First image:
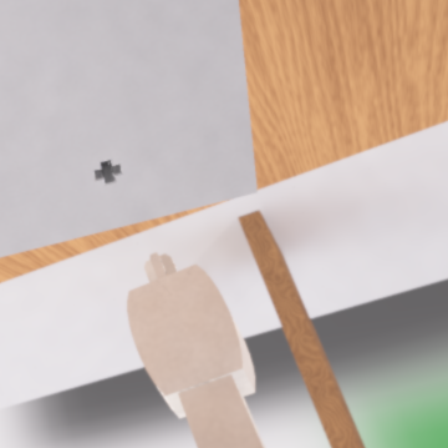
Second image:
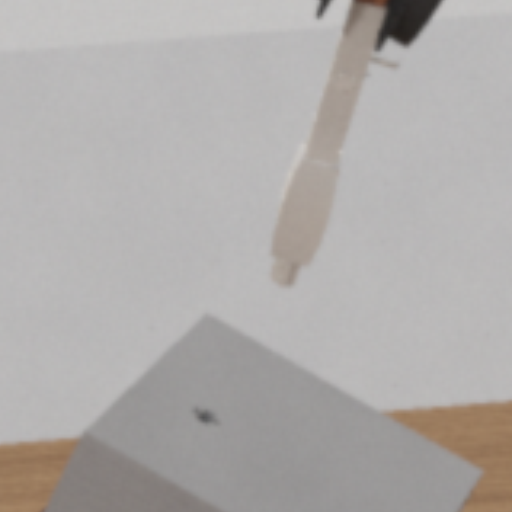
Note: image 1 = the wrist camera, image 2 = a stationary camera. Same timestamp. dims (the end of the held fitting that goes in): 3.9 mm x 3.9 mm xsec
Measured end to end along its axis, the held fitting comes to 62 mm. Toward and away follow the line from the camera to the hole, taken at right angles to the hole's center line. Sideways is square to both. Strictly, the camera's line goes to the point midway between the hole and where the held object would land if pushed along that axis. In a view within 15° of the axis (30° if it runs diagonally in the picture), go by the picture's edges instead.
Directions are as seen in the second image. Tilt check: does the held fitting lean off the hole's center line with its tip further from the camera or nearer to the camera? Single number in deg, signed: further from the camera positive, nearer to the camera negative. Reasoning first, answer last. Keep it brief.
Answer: If it were straight, the held fitting would be seen about 67° from end-on
It's seen about 68° from end-on
Its tail end leans 68 - 67 = 1° further from the camera, so its tip points nearer to the camera
Final answer: -1

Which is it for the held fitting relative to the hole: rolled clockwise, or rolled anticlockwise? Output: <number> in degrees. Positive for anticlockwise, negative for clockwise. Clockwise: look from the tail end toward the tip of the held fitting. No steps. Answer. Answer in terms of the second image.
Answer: 13

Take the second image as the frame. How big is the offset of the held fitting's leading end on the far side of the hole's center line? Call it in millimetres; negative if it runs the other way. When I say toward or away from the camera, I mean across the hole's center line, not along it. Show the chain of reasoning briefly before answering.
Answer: The second image: tip at [281, 283], hole at [206, 416]
The first image: tip at [156, 259], hole at [108, 172]
Let g be the gap along the axis, d the offset away from the second image's camera, and s the offset to the right in the second image
s ≈ 0.8 mm
In the second image it looks 22.6 mm out along the axis: 0.9 g + 0.44 d = 22.6
In the first image it looks 1.5 mm across the axis (right is positive): -1.0 d + 0.02 s = 1.5
Solving: g = 25.8 mm, d = -1.5 mm
Final answer: -1.5
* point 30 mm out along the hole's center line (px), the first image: [155, 285]
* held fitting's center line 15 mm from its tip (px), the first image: [191, 347]
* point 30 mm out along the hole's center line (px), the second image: [289, 255]
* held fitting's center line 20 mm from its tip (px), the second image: [318, 163]
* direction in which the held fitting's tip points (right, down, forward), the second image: [-0.31, 0.89, 0.33]
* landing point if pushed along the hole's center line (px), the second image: [209, 422]
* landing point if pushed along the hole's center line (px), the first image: [115, 165]

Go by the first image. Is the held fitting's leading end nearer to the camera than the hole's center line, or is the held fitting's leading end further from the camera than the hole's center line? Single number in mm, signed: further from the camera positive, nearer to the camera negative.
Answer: -0.8
